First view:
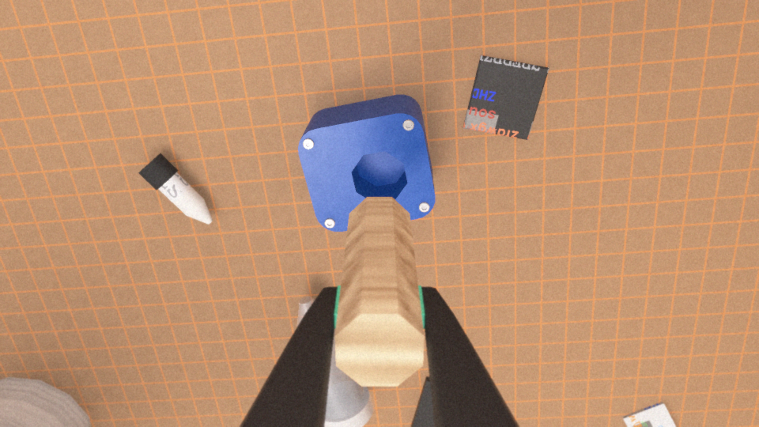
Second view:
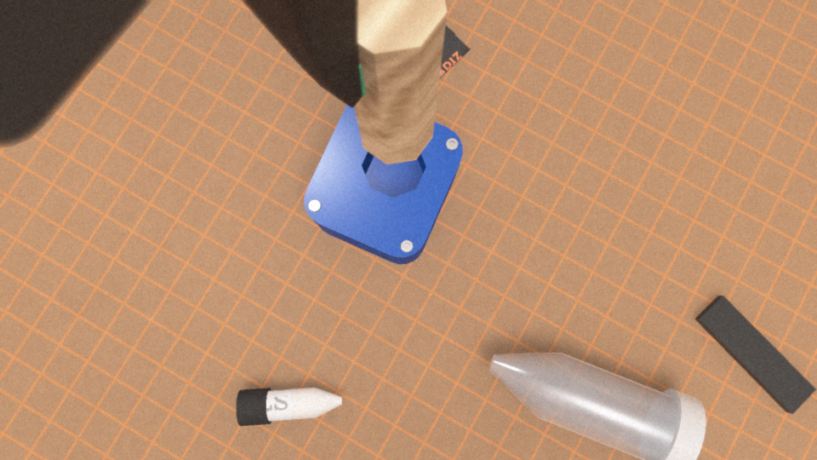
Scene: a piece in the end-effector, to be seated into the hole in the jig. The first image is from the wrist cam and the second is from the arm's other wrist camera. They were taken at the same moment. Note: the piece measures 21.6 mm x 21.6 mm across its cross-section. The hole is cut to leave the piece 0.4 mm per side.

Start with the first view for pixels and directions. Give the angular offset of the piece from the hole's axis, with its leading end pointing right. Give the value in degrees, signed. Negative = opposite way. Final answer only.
-2
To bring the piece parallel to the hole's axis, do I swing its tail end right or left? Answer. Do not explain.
Left
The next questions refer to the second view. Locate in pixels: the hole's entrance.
(393, 165)
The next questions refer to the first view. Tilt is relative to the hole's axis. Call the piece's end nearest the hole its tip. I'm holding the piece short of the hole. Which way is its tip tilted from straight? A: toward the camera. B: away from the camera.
B
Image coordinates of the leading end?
(379, 224)
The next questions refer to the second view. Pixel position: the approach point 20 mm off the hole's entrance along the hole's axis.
(392, 152)
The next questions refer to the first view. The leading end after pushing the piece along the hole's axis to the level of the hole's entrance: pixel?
(383, 179)
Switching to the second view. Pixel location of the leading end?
(395, 129)
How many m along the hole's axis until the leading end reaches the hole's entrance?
0.0436 m
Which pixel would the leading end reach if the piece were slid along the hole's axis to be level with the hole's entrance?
(397, 163)
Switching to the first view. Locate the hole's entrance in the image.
(379, 177)
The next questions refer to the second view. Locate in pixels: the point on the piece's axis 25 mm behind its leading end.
(393, 97)
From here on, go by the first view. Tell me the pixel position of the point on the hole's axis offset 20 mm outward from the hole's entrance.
(377, 196)
